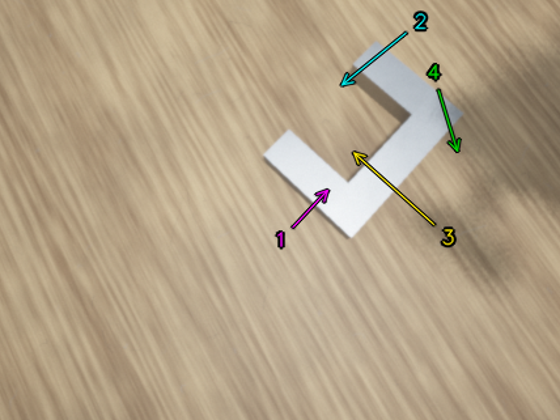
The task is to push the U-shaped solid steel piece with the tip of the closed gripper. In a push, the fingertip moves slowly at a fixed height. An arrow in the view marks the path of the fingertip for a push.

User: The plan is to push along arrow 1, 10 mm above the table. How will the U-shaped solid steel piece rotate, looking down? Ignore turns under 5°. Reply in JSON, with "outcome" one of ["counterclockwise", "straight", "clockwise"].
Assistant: {"outcome": "straight"}
